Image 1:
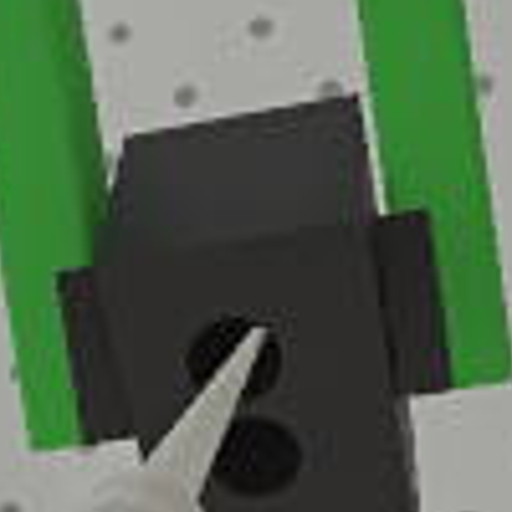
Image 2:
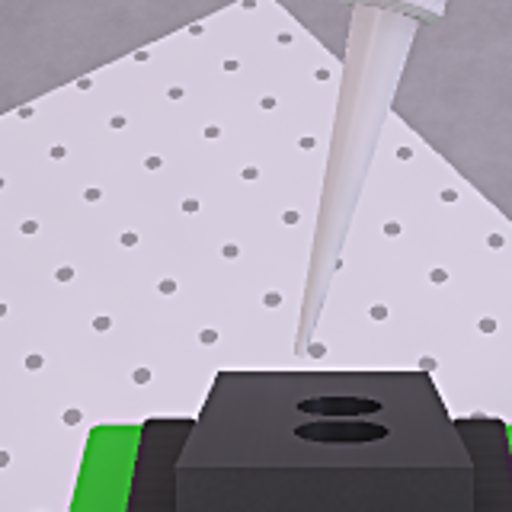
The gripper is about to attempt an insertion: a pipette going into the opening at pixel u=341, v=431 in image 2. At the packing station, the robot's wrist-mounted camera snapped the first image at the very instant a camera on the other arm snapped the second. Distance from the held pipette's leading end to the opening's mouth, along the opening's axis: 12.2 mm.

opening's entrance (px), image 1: [234, 361]
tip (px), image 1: [258, 332]
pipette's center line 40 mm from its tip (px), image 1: [157, 502]
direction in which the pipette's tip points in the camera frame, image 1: [0.36, -0.54, 0.76]
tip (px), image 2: [299, 355]
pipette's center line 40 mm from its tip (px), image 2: [381, 31]
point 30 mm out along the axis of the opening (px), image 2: [342, 206]
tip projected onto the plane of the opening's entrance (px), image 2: [299, 450]
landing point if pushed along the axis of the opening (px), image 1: [261, 290]
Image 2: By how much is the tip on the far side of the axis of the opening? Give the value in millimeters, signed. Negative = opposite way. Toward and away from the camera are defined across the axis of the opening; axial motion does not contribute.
-9.6
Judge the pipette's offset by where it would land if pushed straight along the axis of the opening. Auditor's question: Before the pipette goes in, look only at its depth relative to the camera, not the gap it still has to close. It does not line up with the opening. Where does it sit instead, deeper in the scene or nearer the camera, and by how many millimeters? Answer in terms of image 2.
Nearer the camera, 9.6 mm
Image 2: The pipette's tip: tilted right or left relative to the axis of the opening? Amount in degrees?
left, 14°
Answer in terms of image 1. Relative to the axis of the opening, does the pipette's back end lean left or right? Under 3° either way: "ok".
left
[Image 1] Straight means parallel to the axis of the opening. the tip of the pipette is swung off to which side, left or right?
right
